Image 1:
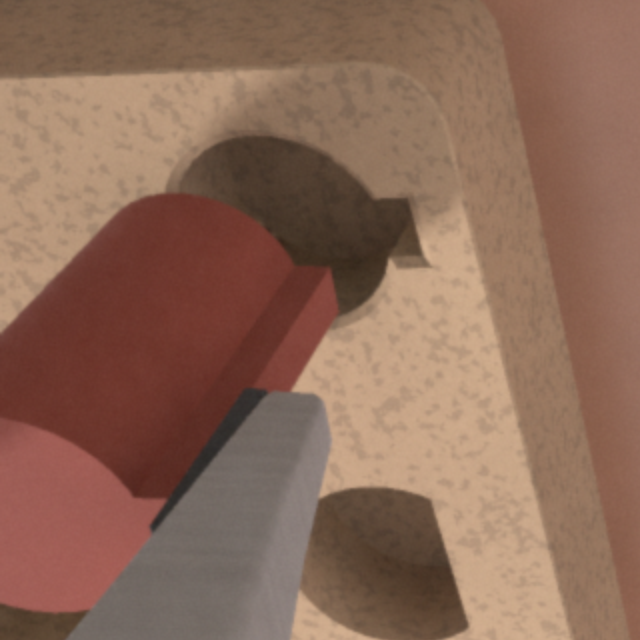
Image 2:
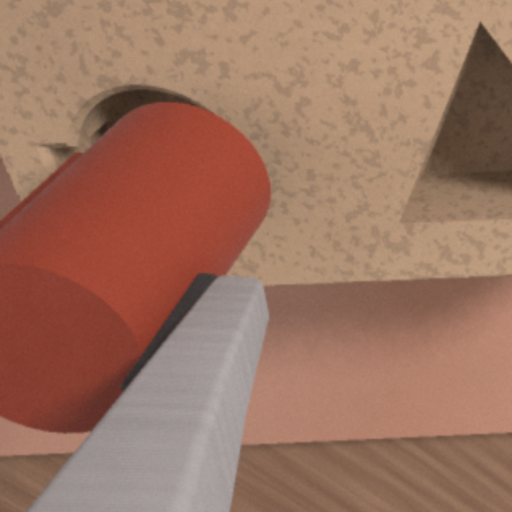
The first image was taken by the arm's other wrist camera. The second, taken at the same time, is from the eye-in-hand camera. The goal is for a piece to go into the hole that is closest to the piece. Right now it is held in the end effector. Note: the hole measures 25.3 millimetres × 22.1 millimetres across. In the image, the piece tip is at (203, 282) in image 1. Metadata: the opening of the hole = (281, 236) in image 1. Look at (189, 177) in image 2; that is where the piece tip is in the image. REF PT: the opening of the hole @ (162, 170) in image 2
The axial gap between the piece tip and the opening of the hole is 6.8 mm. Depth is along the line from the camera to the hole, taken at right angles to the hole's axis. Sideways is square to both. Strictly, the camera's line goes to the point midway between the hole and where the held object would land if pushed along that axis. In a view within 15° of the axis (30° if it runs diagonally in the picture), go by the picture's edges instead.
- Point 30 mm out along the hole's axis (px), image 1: (177, 380)
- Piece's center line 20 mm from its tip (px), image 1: (125, 381)
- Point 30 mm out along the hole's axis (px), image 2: (62, 279)
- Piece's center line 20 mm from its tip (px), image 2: (126, 250)
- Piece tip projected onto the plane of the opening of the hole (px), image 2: (207, 156)
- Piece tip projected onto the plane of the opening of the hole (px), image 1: (225, 253)

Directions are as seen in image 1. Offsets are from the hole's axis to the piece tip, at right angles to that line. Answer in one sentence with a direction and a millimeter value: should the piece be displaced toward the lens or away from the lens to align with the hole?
It should be displaced 6 mm toward the lens.

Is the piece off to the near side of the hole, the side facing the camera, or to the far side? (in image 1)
far

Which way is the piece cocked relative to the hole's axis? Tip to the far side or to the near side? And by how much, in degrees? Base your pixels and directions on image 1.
0°

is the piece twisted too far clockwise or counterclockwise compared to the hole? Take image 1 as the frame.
clockwise

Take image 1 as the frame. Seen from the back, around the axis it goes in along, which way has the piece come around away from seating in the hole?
Clockwise

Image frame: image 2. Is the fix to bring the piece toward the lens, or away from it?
Away from the lens, 6 mm.

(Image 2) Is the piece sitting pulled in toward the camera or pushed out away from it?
Pulled in toward the camera, 6 mm.
